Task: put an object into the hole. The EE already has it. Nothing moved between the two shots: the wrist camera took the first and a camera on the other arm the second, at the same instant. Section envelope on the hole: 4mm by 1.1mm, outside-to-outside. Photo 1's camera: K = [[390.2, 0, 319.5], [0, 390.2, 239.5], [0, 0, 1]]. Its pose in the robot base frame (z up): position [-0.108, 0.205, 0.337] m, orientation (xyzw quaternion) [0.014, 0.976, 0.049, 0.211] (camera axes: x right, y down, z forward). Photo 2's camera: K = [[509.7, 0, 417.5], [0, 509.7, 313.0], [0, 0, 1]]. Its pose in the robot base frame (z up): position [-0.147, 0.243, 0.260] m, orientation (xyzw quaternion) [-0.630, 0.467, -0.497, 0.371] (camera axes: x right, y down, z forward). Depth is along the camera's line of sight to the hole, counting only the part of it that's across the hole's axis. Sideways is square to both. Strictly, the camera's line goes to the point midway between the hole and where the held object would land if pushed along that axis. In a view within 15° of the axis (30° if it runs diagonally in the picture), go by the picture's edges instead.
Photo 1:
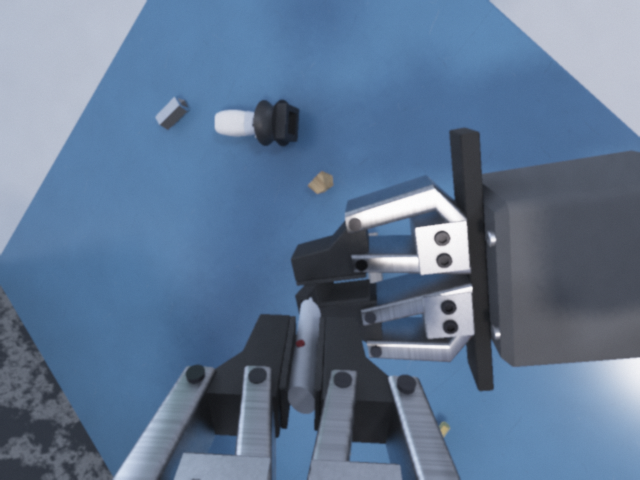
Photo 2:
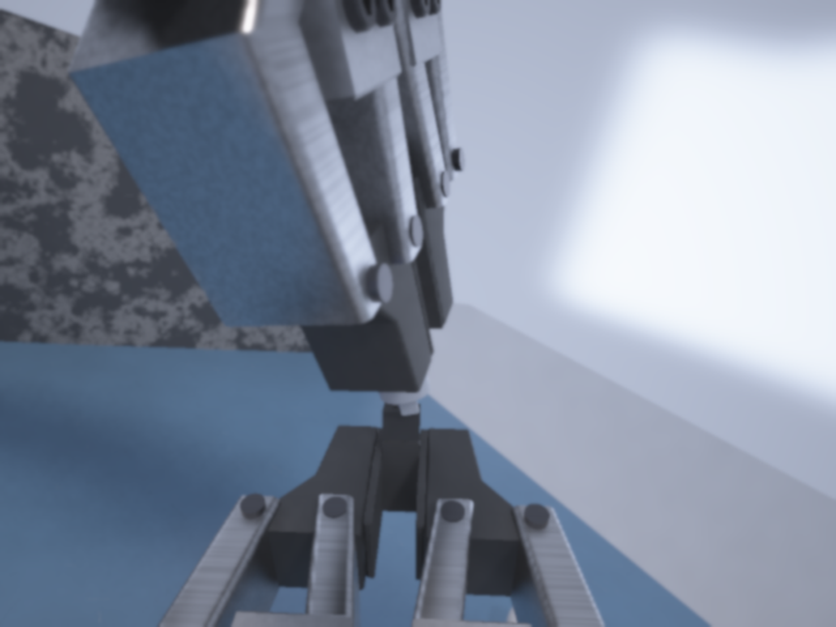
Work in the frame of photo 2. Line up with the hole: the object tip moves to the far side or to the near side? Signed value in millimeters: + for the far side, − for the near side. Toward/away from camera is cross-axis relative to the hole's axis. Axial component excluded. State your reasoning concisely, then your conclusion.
Photo 2: tip at [410, 413], hole at [401, 407]
Photo 1: tip at [311, 301], hole at [303, 305]
Let g be the gap along the axis, d the offset away from photo 2's camera, and s the offset to the right in photo 2
s ≈ 1.9 mm
In photo 2 it looks -1.1 mm out along the axis: 0.92 g + 0.39 d = -1.1
In photo 1 it looks 1.4 mm across the axis (right is positive): -0.66 d - 0.75 s = 1.4
Solving: g = 0.6 mm, d = -4.3 mm
So: 4.3
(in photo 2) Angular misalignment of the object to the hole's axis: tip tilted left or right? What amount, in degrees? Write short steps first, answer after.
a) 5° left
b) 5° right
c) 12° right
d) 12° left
Tip at [410, 413]
10 mm back along its center line: [400, 374]
If it were straight, that would be at [411, 366]
The difference has a component of 10.3 px left
At about 5.03 px/mm, that's 10.3 / 5.03 = 2.0 mm
Its rear end leans asin(2.0 / 10) = 12° that way, so its tip points right
So: c
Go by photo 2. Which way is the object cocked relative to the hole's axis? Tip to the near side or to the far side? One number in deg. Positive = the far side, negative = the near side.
18
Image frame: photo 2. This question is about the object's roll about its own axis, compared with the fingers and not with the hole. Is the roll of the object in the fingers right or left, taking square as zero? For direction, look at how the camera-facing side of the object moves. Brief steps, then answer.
Across its tip, its midline runs from [401, 414] to [419, 411]
Square in the fingers, that would run from [401, 412] to [419, 413]
So it's rolled about 17° right
So: right
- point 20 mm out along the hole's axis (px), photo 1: [276, 337]
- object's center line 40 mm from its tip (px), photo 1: [301, 398]
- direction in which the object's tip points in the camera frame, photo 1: [0.05, -0.50, 0.86]
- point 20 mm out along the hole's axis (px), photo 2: [402, 316]
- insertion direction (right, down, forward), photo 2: [-0.02, 0.98, 0.22]
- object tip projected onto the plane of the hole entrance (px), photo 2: [410, 415]
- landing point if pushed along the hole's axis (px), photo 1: [312, 300]
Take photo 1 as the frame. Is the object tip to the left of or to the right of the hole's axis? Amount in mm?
right, 1.4 mm
